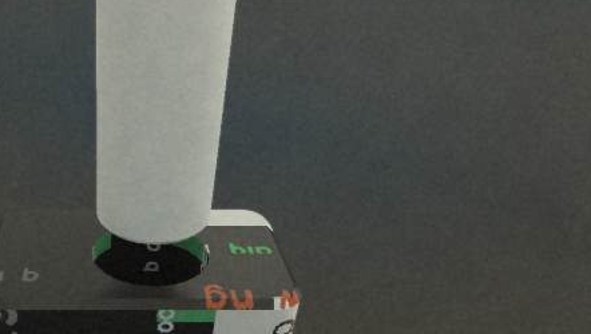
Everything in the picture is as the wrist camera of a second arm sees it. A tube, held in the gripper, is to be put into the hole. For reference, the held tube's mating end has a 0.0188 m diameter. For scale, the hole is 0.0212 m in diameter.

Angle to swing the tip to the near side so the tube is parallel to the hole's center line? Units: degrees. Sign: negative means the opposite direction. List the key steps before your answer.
If it were straight, the tube would be seen about 61° from end-on
It's seen about 61° from end-on
Its rear end leans 61 - 61 = 0°
=> 0
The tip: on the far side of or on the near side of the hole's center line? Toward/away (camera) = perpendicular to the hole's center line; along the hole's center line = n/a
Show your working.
Tip at x=152, y=218, hole at x=150, y=253
Gap along the axis ≈ 9.0 mm
Pushed straight in, it lands at x=149, y=263
Its miss has a component of 10.2 px to the near side
Scale that way ≈ 2.99 px/mm
Offset = 10.2 / 2.99 = 3.4 mm
=> Near side
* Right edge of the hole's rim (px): x=208, y=256
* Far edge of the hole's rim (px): x=151, y=224
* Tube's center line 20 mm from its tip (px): x=159, y=99
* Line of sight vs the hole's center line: 58°
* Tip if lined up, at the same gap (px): x=153, y=208
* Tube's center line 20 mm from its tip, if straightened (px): x=160, y=99
